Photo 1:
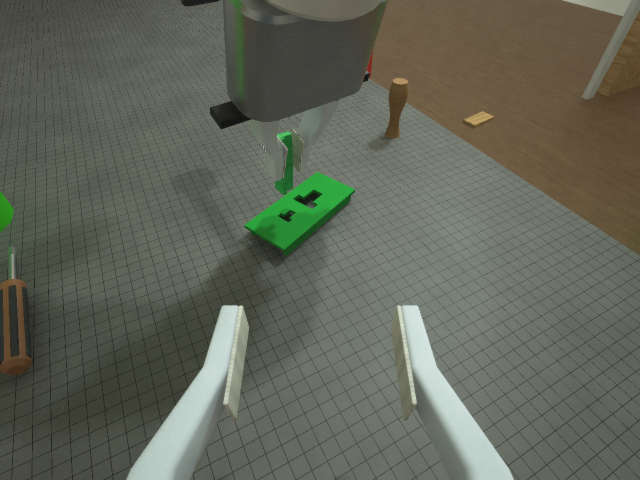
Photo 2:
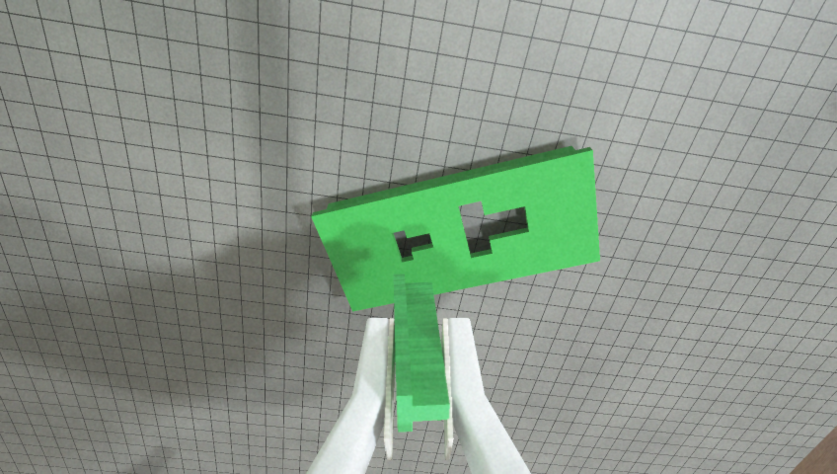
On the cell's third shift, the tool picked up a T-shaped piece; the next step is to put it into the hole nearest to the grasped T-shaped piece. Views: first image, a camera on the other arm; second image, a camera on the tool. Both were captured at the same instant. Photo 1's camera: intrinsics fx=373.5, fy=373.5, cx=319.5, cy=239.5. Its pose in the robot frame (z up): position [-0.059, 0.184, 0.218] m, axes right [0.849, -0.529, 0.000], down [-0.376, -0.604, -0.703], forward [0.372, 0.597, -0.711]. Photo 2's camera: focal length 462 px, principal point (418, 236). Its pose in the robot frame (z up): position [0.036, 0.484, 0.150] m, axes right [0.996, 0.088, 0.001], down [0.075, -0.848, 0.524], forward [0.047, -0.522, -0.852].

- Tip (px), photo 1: (285, 189)
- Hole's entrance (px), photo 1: (288, 215)
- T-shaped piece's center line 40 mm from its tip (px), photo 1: (283, 142)
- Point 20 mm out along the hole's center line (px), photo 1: (286, 196)
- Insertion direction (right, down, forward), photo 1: [0.00, 0.70, 0.71]
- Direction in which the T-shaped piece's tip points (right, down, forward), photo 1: [-0.03, 0.74, 0.67]
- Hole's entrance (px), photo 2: (414, 244)
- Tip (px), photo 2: (412, 288)
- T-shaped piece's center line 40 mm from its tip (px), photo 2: (421, 392)
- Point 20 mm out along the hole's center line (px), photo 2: (413, 278)
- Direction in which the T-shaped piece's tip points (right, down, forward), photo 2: [-0.06, -0.50, 0.87]
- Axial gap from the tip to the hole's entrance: 26.4 mm
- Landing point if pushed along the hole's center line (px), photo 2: (413, 242)
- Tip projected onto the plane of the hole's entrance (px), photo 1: (287, 214)
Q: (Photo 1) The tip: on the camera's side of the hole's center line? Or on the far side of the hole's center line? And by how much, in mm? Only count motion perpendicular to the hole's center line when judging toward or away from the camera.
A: Far side, 0.5 mm
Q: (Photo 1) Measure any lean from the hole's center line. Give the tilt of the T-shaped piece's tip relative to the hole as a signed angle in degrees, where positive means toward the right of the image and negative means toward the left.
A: -2.1°
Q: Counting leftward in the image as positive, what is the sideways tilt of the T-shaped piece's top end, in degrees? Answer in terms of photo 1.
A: -2.1°
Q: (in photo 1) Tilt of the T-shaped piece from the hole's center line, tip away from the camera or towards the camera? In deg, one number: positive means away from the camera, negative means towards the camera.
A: -3.2
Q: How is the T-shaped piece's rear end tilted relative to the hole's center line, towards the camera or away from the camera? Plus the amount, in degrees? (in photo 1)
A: Away, 3.2°
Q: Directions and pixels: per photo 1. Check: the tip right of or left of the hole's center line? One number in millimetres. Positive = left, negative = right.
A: 0.5
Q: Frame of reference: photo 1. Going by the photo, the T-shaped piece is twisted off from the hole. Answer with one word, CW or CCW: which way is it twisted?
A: CW
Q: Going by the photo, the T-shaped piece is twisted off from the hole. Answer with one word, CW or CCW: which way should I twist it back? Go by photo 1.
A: CCW
